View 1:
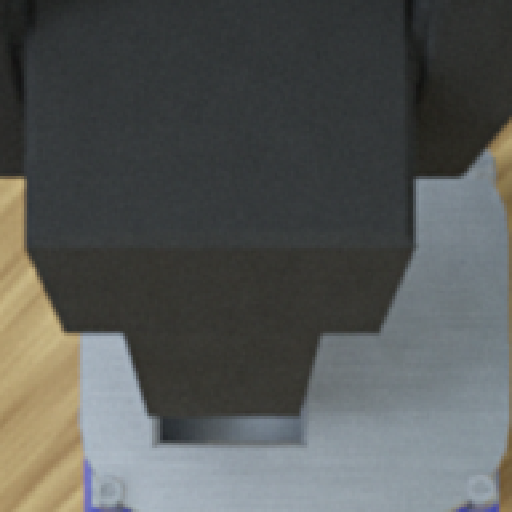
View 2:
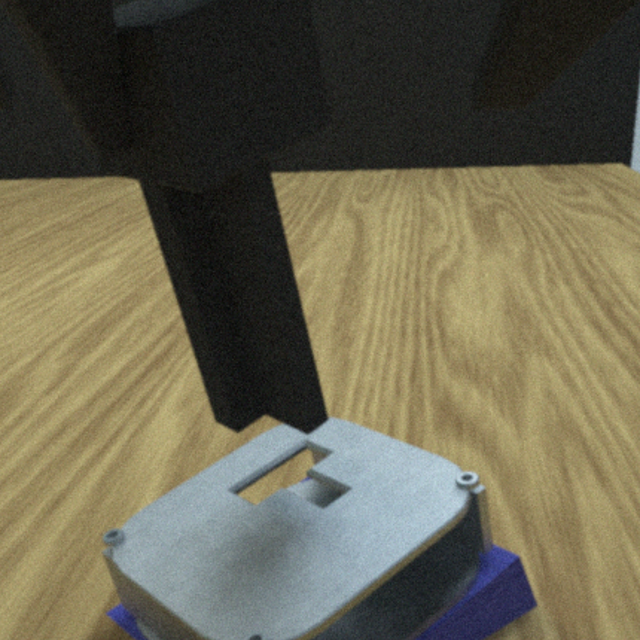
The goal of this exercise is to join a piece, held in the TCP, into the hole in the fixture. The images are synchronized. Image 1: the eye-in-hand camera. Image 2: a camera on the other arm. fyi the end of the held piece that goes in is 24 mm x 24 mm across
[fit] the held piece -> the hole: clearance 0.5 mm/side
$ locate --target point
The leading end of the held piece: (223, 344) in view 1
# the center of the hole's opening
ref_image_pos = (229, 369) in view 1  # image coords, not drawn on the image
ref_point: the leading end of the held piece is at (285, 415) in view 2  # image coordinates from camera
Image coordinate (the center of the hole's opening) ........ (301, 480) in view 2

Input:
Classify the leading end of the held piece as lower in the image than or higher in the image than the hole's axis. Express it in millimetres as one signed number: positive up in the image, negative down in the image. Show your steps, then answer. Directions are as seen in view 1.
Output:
Tip at (223, 344), hole at (229, 369)
Gap along the axis ≈ 18.9 mm
Pushed straight in, it lands at (229, 369)
Its miss has a component of 0.1 px down in the image
Scale that way ≈ 5.73 px/mm
Offset = 0.1 / 5.73 = 0.0 mm
=> 0.0
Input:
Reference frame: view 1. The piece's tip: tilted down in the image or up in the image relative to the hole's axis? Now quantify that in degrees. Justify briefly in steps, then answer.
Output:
Tip at (223, 344)
50 mm back along its center line: (222, 232)
If it were straight, that would be at (200, 251)
The difference has a component of 19.0 px up in the image
At about 8.3 px/mm, that's 19.0 / 8.3 = 2.3 mm
Its tail end leans asin(2.3 / 50) = 3° that way, so its tip points down in the image
=> down, 3°
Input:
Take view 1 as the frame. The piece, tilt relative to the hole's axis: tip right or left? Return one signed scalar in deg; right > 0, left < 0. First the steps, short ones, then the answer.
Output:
Tip at (223, 344)
50 mm back along its center line: (222, 232)
If it were straight, that would be at (200, 251)
The difference has a component of 21.5 px right
At about 8.34 px/mm, that's 21.5 / 8.34 = 2.6 mm
Its tail end leans asin(2.6 / 50) = 3° that way, so its tip points left
=> -3
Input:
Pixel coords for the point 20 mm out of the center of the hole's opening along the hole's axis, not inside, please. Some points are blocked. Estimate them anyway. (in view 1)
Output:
(223, 343)
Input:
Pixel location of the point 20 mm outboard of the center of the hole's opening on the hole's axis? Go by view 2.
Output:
(284, 411)
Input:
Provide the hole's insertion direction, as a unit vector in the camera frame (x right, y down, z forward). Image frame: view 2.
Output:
[0.23, 0.85, 0.47]
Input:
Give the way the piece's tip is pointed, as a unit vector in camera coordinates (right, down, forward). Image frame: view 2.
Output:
[0.24, 0.82, 0.53]
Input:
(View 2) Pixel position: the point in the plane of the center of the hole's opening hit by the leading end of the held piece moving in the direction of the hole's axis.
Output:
(301, 480)
